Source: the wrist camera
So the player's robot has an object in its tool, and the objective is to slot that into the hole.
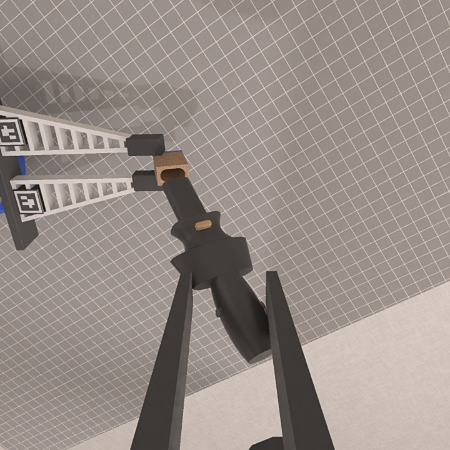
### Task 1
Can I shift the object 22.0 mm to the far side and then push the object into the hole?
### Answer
No. Swing the object's back end 7.2° left and 32.6° to the near side, pivoting on its tip. Roll it 4.2° counterclockwise, as seen from its back end. Then make that move, and push it straight in.
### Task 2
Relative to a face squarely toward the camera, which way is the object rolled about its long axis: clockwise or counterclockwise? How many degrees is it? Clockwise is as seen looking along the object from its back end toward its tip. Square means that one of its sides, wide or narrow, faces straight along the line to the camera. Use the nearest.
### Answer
clockwise, 24.5°
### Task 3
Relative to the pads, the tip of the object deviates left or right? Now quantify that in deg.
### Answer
left, 24.5°
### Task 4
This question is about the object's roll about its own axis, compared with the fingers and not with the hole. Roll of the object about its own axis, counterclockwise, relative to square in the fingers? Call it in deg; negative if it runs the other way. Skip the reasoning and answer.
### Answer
-15.0
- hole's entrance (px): (172, 175)
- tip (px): (175, 182)
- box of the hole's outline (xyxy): [160, 168, 185, 181]
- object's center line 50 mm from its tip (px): (227, 285)
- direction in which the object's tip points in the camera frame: [-0.42, -0.78, 0.45]
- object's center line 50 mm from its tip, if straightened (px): (194, 241)
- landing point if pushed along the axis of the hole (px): (160, 137)
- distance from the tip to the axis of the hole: 22.0 mm
